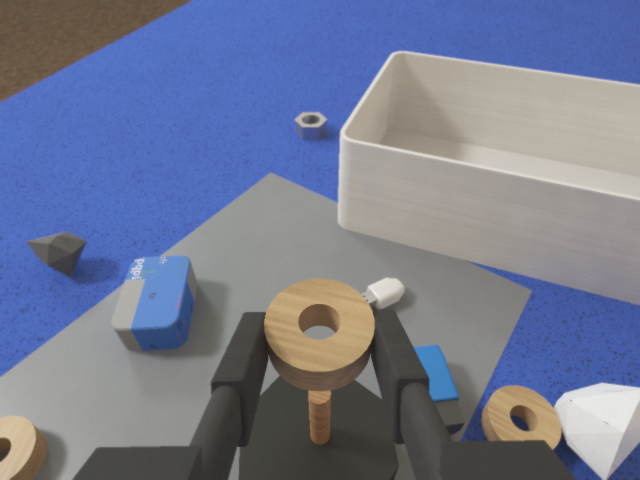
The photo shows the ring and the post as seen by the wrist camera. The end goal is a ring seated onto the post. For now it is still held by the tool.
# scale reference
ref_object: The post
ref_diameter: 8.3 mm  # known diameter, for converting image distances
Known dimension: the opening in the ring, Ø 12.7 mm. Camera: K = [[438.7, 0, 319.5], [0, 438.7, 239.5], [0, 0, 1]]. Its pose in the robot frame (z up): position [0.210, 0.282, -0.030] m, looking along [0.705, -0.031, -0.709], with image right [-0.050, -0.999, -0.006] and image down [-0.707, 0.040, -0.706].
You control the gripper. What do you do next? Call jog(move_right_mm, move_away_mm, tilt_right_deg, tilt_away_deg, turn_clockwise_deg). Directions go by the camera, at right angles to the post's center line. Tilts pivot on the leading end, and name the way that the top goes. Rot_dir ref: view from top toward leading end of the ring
jog(-0.2, -1.0, 0, 0, 0)

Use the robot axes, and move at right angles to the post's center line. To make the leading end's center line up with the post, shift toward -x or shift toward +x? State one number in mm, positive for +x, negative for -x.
-1.0

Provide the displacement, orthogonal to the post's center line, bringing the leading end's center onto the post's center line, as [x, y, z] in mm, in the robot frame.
[-1.0, 0.3, 0.0]

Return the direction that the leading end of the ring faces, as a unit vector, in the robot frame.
[0.00, 0.00, -1.00]

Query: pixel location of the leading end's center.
[319, 342]

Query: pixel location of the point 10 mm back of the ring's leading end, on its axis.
[319, 324]

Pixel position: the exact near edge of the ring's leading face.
[320, 391]

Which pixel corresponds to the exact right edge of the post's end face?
[330, 392]

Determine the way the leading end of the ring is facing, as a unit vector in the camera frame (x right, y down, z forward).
[0.00, 0.71, 0.71]

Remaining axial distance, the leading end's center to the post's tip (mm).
32.8 mm

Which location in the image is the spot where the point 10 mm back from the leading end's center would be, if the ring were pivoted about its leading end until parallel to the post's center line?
[319, 324]

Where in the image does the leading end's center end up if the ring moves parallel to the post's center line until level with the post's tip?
[320, 390]

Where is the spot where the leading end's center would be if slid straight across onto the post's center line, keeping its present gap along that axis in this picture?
[318, 345]
